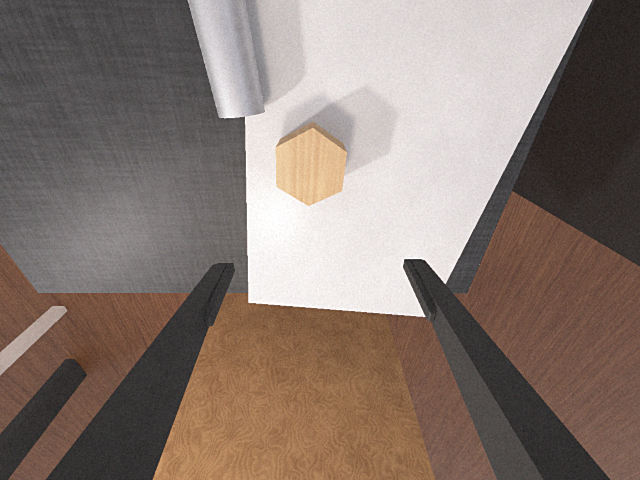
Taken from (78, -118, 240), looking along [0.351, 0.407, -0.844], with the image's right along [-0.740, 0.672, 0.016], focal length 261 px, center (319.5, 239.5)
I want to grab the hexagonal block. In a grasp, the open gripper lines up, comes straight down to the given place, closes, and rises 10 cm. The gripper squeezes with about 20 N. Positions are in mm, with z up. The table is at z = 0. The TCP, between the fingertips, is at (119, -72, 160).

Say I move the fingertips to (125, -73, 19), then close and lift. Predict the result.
It's held firmly, and lifts cleanly.

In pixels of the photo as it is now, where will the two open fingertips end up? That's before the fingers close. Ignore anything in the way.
(272, 166) and (349, 164)

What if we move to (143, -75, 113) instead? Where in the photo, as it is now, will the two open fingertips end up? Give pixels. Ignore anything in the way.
(226, 234) and (341, 231)

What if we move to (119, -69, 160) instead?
(241, 271) and (407, 267)

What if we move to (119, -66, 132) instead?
(260, 237) and (394, 235)

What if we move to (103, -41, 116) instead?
(318, 234) and (435, 231)
